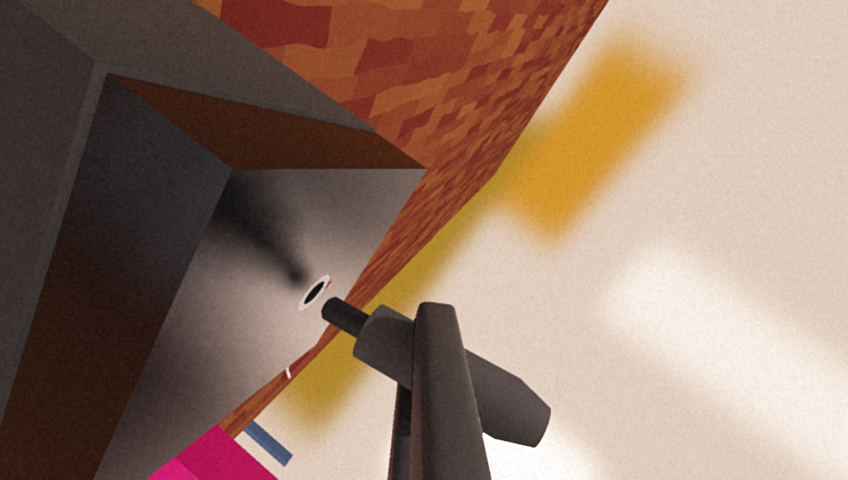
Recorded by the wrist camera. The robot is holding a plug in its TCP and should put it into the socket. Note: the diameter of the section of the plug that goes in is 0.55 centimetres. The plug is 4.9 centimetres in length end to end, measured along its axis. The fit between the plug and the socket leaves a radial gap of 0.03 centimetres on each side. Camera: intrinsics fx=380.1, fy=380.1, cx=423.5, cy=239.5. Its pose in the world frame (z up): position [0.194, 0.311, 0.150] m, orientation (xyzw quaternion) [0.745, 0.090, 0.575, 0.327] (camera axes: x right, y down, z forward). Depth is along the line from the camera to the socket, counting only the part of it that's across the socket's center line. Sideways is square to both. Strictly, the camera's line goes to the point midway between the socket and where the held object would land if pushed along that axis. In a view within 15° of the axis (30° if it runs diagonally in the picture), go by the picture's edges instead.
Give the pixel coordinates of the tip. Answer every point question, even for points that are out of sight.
[326, 306]
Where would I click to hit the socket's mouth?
[314, 292]
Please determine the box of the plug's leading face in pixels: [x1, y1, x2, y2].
[321, 298, 332, 314]
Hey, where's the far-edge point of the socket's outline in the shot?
[317, 294]
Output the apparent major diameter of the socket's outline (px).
30
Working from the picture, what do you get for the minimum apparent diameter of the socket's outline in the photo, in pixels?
8
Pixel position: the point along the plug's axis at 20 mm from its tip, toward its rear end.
[406, 351]
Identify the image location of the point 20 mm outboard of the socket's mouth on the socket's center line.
[387, 351]
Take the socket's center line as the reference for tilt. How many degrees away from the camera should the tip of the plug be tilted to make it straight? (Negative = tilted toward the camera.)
-8°
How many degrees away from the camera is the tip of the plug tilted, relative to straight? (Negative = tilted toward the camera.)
8°
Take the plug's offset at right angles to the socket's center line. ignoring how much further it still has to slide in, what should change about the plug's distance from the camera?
make it closer
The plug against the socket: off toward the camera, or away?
away
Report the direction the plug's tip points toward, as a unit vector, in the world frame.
[0.02, -0.20, -0.98]
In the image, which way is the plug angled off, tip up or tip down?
Tip down
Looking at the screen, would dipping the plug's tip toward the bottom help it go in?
No
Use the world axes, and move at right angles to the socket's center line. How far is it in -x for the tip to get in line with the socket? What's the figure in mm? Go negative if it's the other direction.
+1.6
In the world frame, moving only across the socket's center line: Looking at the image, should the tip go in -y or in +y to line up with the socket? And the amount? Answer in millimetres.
2.0 mm +y
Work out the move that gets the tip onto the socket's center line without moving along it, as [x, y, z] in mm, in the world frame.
[-1.6, 2.0, 0.0]
